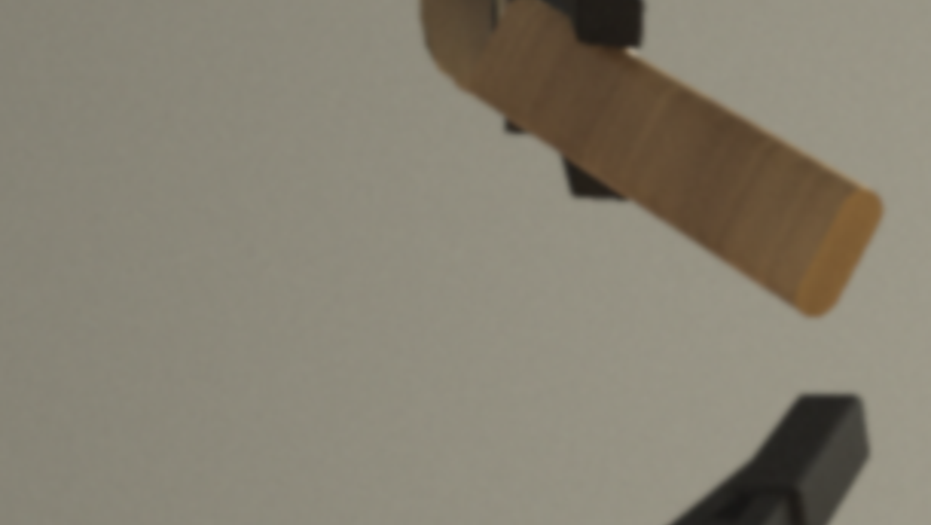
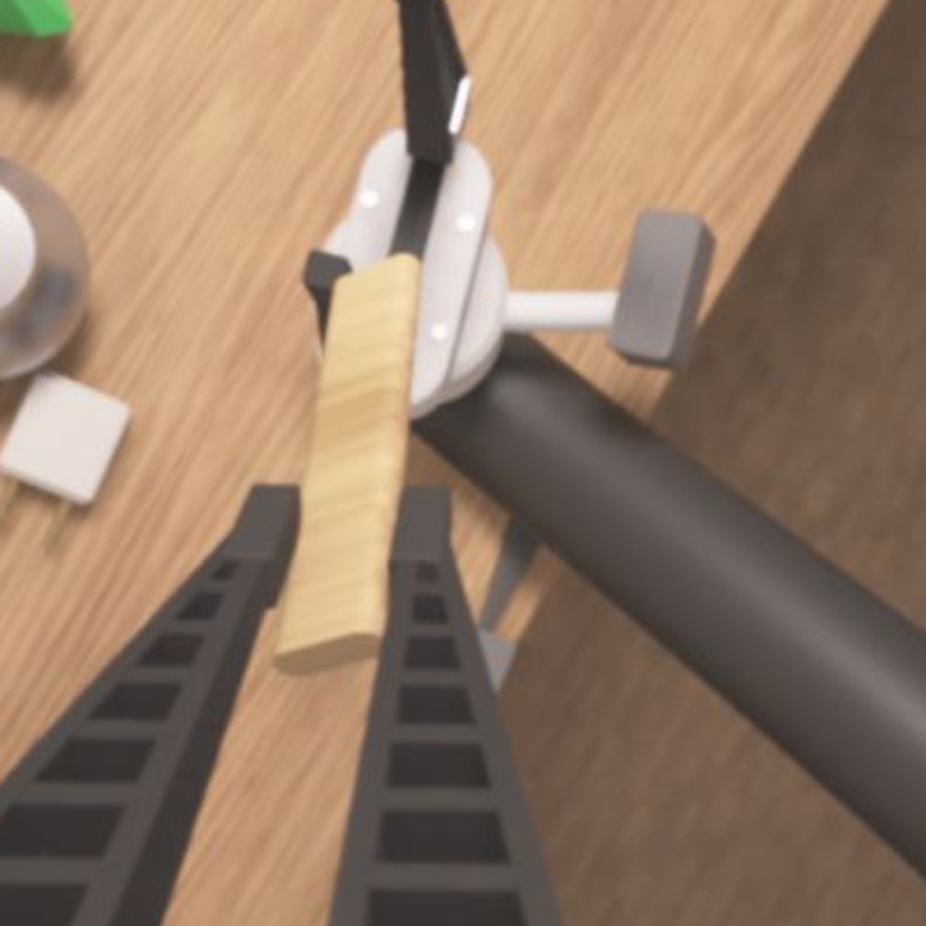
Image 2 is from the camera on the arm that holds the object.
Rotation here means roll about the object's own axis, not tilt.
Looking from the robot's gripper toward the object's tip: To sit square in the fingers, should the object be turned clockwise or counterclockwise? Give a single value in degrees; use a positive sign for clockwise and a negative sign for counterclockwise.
+26
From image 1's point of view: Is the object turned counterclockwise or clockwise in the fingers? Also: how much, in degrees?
clockwise, 26 degrees
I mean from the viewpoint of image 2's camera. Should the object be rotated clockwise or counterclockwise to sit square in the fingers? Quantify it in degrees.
clockwise, 26 degrees
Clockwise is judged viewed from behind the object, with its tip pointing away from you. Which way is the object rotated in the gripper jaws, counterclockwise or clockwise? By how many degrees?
counterclockwise, 26 degrees
